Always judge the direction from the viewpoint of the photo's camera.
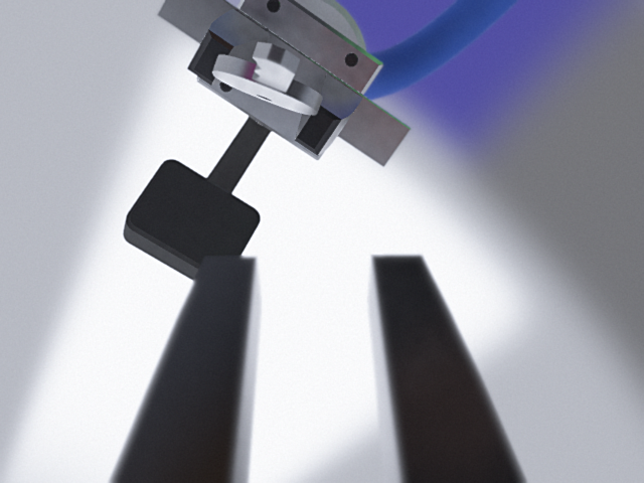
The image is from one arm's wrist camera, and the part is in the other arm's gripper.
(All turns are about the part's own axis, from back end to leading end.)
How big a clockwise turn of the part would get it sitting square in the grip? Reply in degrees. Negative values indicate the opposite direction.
12
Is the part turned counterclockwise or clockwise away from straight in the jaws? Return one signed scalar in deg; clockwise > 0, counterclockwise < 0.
-12
